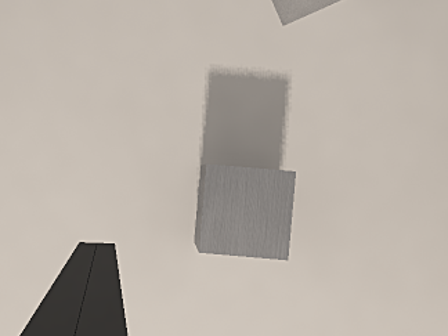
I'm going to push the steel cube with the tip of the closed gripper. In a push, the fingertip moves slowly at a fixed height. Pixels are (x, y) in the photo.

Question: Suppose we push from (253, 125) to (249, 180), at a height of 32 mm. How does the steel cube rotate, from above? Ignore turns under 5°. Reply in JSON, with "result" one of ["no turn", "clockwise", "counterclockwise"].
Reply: {"result": "no turn"}
